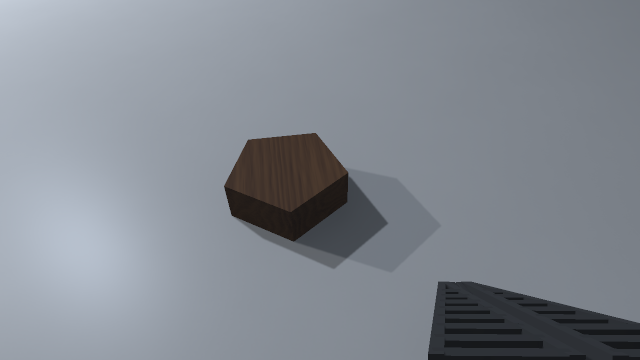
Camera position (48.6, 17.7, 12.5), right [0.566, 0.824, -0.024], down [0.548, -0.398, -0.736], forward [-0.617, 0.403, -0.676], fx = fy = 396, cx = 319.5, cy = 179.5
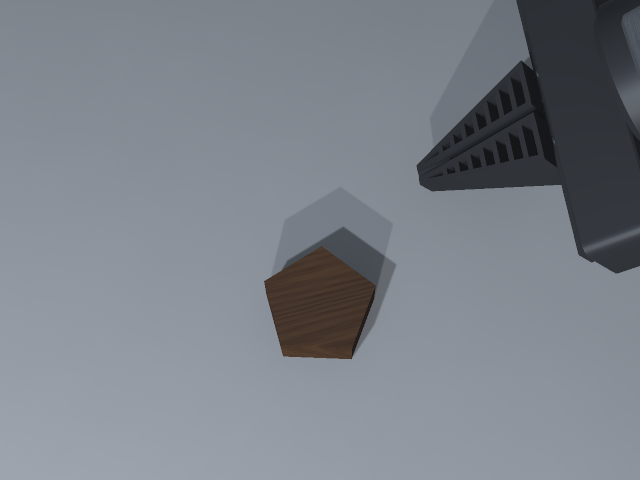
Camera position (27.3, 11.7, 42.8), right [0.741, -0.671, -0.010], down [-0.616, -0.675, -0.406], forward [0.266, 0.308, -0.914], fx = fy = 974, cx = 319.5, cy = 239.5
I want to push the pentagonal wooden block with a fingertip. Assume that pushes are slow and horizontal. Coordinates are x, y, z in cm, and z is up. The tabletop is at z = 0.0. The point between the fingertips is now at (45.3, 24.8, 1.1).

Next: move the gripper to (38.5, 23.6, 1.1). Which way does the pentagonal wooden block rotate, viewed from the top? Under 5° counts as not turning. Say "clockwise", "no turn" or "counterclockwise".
no turn

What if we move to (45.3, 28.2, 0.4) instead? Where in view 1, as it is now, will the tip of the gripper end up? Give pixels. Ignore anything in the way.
(514, 259)

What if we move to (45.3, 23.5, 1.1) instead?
(425, 320)
